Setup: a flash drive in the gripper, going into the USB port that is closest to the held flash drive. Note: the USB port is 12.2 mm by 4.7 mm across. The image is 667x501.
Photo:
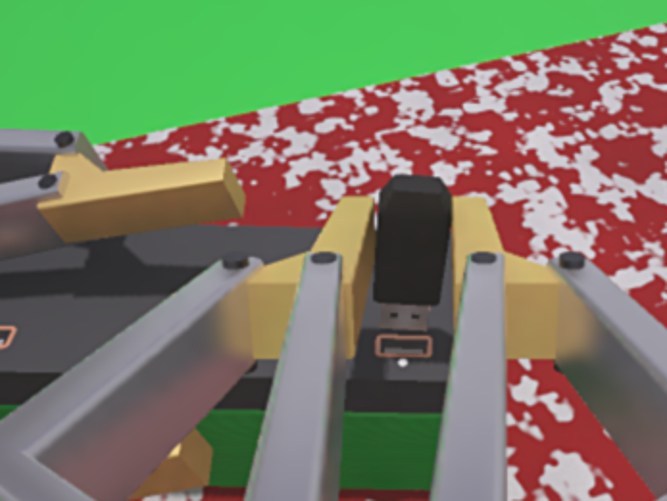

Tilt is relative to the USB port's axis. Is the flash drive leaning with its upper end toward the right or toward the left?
Its upper end is leaning toward the right.
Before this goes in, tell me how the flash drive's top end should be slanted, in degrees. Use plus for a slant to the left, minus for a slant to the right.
+3.5°
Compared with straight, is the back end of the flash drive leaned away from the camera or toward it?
Toward the camera
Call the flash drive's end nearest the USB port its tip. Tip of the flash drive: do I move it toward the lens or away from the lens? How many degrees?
Toward the lens, 2.2°
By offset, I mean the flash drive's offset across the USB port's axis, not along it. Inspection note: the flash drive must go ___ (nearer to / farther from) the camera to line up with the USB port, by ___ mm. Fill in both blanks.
Nearer to, 3.3 mm
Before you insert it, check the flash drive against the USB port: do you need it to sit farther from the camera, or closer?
Closer
